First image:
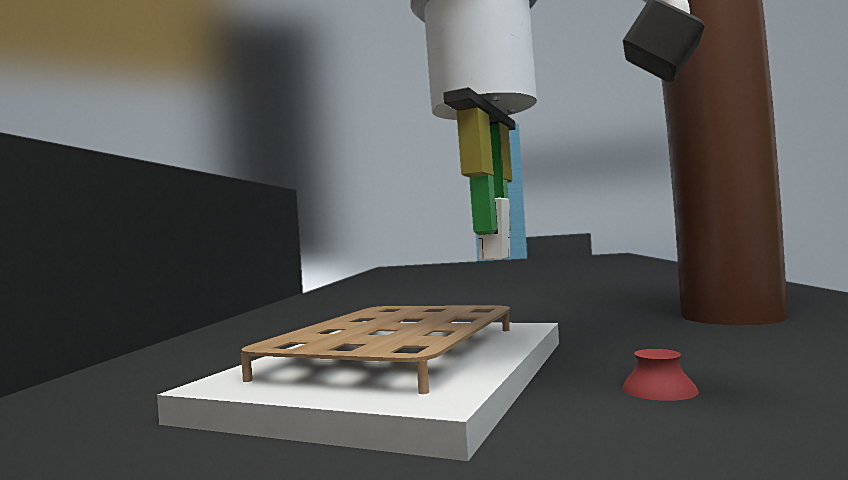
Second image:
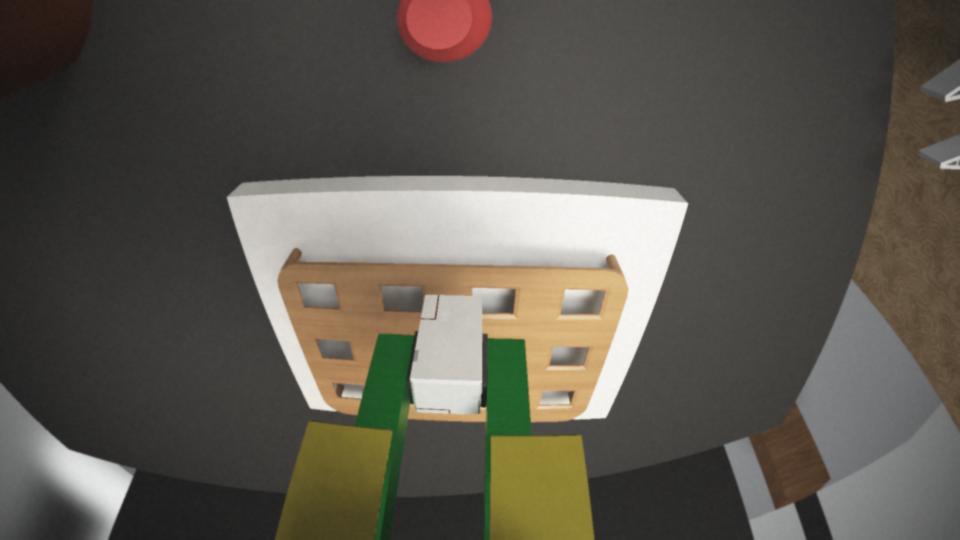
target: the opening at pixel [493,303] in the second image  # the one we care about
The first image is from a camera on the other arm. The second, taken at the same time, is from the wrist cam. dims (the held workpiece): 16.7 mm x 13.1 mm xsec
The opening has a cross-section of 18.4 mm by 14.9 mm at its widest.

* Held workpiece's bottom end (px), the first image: (494, 258)
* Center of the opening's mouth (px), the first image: (438, 332)
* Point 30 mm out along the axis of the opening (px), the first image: (435, 278)
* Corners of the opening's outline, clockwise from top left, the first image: (420, 335), (432, 328), (456, 329), (445, 335)
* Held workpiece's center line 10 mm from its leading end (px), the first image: (494, 240)
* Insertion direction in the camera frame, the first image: [0.06, 1.00, 0.01]
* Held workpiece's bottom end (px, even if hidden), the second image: (454, 311)
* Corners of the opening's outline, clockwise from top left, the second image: (472, 289), (516, 290), (513, 316), (471, 315)
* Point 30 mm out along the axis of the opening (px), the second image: (495, 356)
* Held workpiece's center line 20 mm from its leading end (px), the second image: (449, 359)
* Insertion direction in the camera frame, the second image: [0.02, -0.60, 0.80]
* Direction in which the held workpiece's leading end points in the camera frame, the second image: [0.02, -0.56, 0.83]
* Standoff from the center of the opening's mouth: 39.1 mm
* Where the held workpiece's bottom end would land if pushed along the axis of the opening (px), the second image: (460, 241)
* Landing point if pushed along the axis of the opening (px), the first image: (499, 328)

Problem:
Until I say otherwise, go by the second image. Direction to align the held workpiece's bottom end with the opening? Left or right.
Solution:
Right

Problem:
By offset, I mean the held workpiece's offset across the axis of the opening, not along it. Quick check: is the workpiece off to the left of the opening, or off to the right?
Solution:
It's off to the left.

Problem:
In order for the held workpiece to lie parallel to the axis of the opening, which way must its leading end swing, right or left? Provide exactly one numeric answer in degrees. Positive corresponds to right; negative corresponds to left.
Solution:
0

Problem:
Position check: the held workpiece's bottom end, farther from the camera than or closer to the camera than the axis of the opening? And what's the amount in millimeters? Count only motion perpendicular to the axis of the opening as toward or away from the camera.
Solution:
31.0 mm closer

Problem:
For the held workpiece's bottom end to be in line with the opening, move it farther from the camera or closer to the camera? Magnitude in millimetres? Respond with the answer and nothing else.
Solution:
31.0 mm farther

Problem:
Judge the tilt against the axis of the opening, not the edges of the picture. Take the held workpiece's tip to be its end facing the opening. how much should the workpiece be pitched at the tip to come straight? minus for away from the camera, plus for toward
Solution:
+3°

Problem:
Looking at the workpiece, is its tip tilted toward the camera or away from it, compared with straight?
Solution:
away

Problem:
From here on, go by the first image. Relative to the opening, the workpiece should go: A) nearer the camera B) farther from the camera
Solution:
A
